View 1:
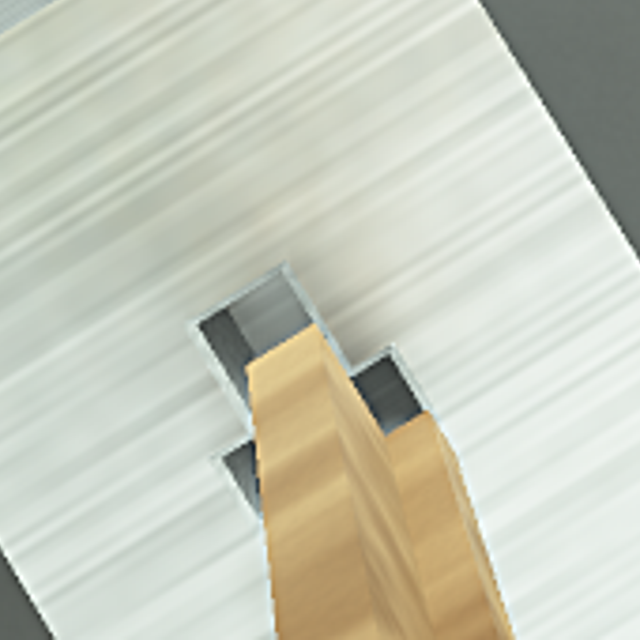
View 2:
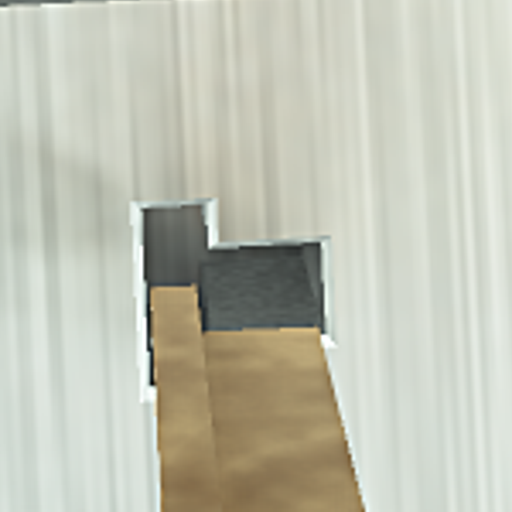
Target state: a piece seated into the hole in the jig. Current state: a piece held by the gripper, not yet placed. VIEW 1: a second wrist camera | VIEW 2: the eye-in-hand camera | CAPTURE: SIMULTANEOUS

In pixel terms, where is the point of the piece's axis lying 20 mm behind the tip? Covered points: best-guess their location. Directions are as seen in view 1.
[354, 550]
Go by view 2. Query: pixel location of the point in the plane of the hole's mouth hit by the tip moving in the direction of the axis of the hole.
[228, 323]
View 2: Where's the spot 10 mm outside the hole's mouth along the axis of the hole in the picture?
[246, 348]
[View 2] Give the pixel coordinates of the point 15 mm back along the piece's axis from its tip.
[250, 456]
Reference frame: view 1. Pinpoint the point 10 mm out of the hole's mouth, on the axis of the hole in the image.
[299, 439]
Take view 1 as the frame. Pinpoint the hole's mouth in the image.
[292, 386]
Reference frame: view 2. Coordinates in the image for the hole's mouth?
[235, 296]
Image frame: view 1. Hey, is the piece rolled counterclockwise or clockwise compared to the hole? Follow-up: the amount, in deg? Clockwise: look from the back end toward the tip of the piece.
0°
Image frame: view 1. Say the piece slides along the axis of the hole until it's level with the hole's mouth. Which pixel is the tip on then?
[321, 379]
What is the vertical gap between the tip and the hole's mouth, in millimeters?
7.8
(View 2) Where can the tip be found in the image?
[236, 364]
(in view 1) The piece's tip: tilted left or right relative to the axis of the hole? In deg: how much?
0°
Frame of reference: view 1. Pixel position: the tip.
[328, 419]
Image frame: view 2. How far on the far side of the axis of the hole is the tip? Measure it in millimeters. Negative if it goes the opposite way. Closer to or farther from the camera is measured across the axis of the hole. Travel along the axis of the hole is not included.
2.0
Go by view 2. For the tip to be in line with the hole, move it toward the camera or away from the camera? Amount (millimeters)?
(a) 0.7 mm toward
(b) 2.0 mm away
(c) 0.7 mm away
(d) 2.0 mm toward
d
